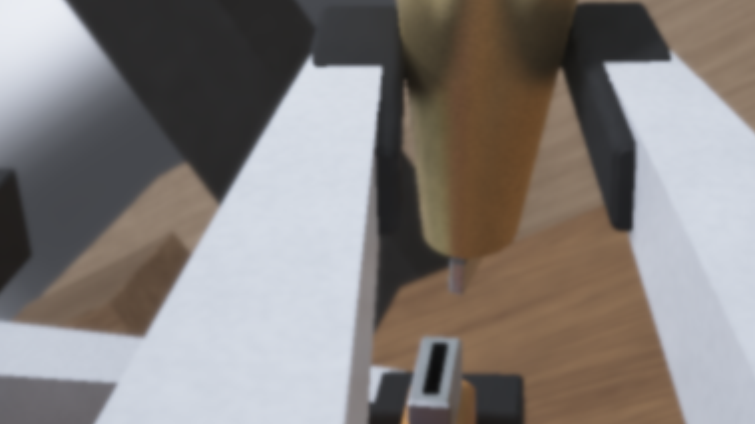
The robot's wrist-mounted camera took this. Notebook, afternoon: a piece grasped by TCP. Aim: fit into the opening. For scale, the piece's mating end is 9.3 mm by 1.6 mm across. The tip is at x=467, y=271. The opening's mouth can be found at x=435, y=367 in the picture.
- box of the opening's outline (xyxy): [421, 341, 449, 395]
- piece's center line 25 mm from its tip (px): x=483, y=53
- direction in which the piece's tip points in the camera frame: [-0.05, 0.94, 0.35]

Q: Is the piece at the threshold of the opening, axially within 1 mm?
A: no
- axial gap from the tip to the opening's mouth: 1.17 cm
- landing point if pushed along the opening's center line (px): x=468, y=365
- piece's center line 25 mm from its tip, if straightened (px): x=467, y=51

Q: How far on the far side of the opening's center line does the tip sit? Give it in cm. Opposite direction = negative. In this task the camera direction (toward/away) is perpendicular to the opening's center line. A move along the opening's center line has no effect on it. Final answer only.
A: +0.05

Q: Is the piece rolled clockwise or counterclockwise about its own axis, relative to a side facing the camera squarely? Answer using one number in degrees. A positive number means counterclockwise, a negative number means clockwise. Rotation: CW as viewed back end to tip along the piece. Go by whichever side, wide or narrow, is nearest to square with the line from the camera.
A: -14

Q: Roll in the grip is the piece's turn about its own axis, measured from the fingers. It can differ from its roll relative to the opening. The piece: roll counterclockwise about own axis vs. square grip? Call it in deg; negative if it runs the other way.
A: -18

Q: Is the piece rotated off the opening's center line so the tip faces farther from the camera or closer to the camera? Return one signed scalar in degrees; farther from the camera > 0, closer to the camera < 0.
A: +1

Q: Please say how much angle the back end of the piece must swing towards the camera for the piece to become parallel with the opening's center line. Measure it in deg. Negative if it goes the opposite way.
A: -1

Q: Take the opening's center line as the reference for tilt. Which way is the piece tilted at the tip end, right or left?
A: Left

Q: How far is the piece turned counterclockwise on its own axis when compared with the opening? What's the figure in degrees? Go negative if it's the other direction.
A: -11

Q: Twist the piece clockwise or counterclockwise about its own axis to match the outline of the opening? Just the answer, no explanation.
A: counterclockwise
